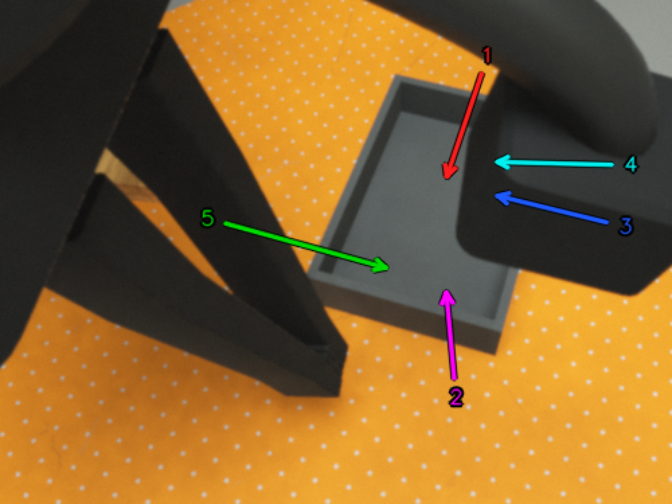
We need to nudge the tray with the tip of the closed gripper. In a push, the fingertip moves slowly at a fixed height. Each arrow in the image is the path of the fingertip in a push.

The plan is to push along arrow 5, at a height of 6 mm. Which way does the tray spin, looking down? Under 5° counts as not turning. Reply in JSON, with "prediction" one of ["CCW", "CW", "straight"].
{"prediction": "CCW"}
